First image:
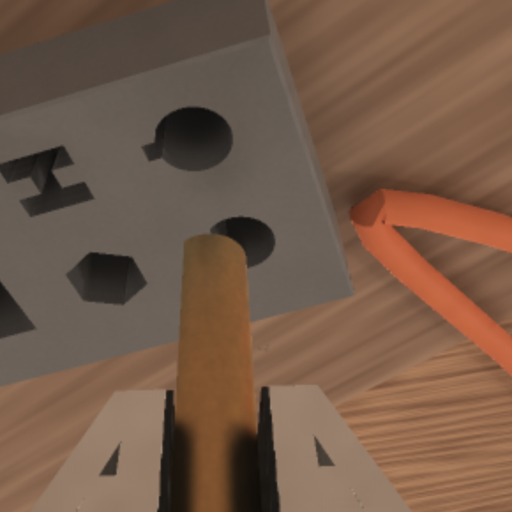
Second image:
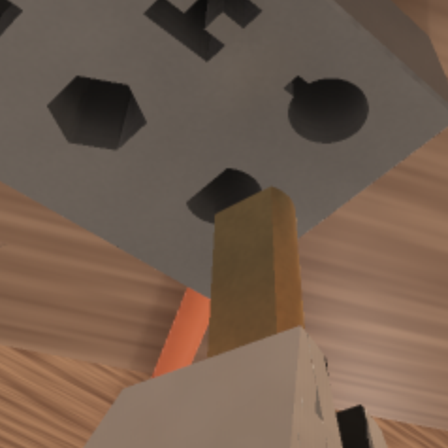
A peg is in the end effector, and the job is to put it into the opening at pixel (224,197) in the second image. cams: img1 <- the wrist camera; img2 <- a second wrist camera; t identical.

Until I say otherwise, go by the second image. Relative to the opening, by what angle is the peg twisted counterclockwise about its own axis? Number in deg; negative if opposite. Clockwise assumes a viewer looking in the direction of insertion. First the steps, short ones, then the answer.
Across its tip, its midline runs from x=226, y=224 to x=284, y=195
Matched to the opening, that would run from x=231, y=229 to x=279, y=191
So it's rolled about 14° clockwise
=> -14
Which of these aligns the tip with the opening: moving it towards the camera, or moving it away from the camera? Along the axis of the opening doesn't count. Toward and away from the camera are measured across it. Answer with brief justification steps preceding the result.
The second image: tip at x=255, y=210, opening at x=224, y=197
The first image: tip at x=208, y=258, opening at x=239, y=243
Let g be the gap along the axis, d the offset away from the second image's camera, and s the offset to the right in the second image
s ≈ 3.9 mm
In the second image it looks 1.4 mm out along the axis: 0.7 g + 0.72 d - 0.02 s = 1.4
In the first image it looks -4.0 mm across the axis (right is positive): 0.84 d + 0.54 s = -4.0
Solving: g = 9.6 mm, d = -7.3 mm
=> Away
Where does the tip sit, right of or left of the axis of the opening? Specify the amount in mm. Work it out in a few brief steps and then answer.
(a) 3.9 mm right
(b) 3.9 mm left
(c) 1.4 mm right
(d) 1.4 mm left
Tip at x=255, y=210, opening at x=224, y=197
Gap along the axis ≈ 9.7 mm
Pushed straight in, it lands at x=255, y=155
Its miss has a component of 30.0 px right
Scale that way ≈ 7.6 px/mm
Offset = 30.0 / 7.6 = 3.9 mm
=> a
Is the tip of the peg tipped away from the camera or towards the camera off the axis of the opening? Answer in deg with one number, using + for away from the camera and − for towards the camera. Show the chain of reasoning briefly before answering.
Tip at x=255, y=210
10 mm back along its center line: x=256, y=279
If it were straight, that would be at x=255, y=279
The difference has a component of 0.4 px towards the camera
At about 6.4 px/mm, that's 0.4 / 6.4 = 0.1 mm
Its rear end leans asin(0.1 / 10) = 1° that way, so its tip points away from the camera
=> 1
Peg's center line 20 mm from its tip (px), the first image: x=208, y=404
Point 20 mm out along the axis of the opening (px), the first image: x=246, y=363
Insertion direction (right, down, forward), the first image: [-0.07, -0.53, 0.84]
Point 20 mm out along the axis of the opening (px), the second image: x=217, y=326
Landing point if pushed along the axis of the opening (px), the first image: x=209, y=207
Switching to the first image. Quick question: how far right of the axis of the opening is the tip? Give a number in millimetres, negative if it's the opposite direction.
-4.2
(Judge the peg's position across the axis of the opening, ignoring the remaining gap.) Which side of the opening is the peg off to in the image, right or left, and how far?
Left, 4.2 mm
